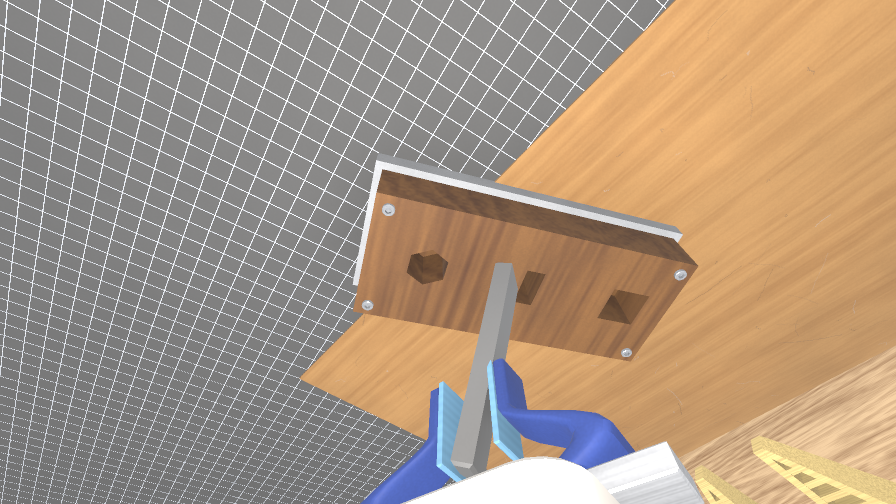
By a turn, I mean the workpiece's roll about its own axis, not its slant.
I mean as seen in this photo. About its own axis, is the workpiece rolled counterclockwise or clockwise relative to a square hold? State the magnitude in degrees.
clockwise, 21 degrees
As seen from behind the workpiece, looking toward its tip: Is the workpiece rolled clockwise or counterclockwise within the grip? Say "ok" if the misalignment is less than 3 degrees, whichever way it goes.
clockwise
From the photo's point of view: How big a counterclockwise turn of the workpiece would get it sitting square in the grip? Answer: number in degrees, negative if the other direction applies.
21
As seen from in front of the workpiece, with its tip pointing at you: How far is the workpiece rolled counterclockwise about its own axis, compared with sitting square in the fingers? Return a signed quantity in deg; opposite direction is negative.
21
